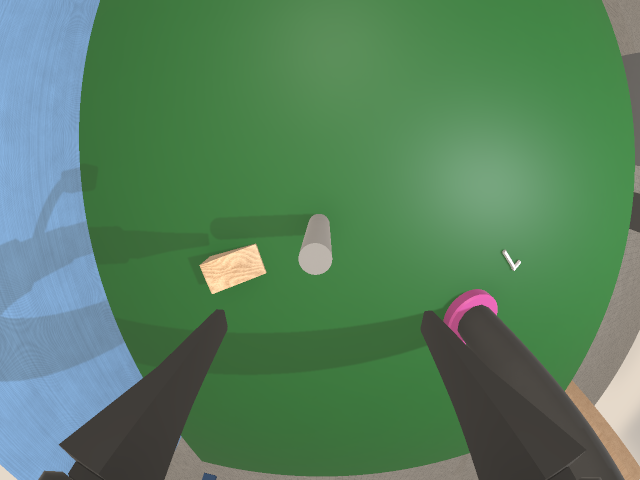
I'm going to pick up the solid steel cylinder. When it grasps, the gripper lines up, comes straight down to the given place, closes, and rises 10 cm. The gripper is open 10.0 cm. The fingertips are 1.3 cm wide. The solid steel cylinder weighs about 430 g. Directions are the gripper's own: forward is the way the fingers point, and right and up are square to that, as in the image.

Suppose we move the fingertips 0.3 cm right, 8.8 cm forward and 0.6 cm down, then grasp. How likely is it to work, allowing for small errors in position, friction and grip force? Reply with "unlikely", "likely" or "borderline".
borderline

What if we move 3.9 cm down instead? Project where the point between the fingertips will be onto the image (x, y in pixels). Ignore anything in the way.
[323, 377]

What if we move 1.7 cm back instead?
[325, 345]
